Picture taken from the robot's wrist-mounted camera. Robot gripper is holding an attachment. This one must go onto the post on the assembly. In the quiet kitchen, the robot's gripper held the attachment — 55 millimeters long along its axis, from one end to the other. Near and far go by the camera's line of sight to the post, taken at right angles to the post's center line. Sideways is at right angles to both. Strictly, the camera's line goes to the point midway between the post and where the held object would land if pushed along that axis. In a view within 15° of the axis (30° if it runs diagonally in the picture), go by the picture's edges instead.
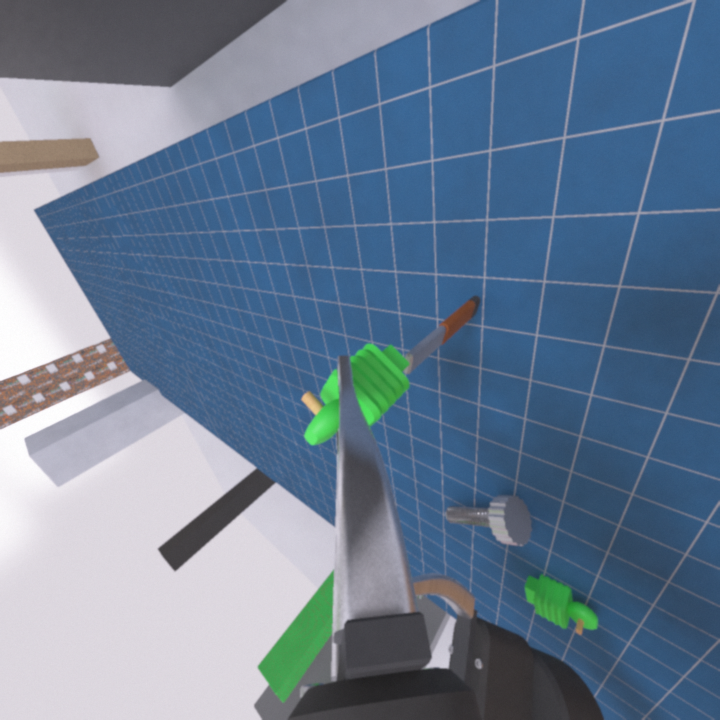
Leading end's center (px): x=390, y=364
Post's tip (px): x=406, y=364
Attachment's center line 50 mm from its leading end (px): x=320, y=429
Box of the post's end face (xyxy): [403, 356, 409, 373]
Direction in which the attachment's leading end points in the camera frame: [0.64, -0.53, 0.56]
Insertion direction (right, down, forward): [0.63, -0.47, 0.62]
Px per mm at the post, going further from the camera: 1.3
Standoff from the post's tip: 12.8 mm
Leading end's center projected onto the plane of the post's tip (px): x=404, y=352
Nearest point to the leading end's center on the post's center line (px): x=392, y=377
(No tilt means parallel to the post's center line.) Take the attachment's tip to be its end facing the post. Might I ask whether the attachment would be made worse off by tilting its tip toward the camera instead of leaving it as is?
Yes
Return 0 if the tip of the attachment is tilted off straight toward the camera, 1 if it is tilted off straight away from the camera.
0
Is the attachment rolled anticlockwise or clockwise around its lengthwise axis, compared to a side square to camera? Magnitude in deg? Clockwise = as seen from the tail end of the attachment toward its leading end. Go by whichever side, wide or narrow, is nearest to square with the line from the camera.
Anticlockwise, 3°
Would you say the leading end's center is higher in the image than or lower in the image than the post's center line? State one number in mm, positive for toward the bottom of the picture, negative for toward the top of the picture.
-5.5
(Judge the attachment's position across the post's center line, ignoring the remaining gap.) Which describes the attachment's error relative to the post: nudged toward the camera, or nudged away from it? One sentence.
It's nudged toward the camera.
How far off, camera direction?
5.0 mm too close to the camera.
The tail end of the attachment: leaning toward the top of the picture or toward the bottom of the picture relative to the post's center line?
Down
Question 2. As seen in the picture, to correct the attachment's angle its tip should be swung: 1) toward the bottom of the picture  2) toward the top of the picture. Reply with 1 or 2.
1
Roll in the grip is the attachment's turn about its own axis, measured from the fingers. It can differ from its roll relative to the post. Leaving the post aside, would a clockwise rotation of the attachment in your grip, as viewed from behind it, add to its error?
Yes
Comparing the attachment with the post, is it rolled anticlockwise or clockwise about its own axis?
Clockwise
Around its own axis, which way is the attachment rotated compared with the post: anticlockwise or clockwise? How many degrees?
Clockwise, 25°
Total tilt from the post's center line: 4°
